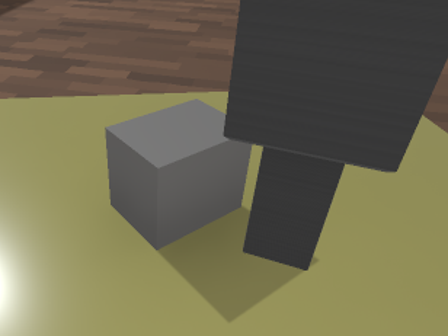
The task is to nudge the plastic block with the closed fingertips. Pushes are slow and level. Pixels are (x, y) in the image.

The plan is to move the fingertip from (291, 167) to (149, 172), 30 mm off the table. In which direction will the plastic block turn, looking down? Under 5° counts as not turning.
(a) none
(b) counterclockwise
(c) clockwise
c
